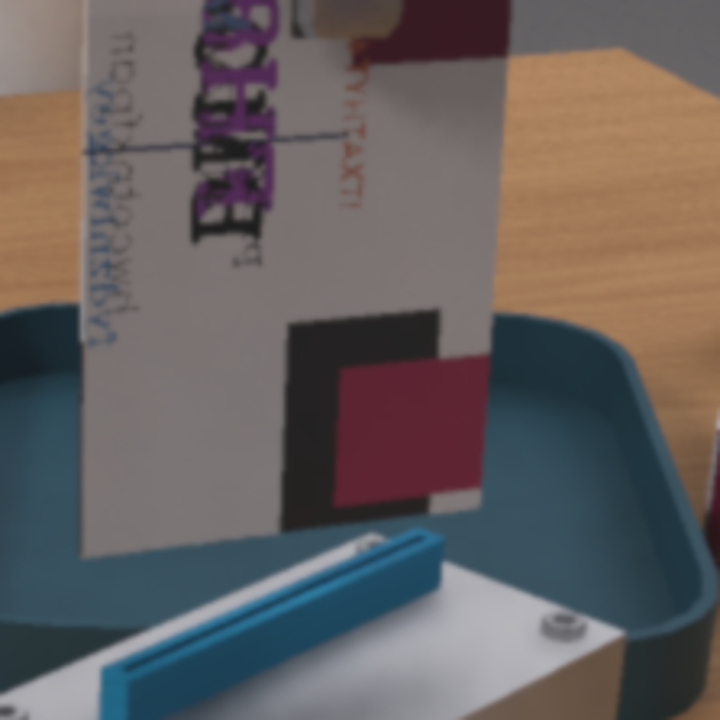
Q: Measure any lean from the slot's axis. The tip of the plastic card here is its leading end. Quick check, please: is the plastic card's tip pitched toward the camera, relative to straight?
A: Yes
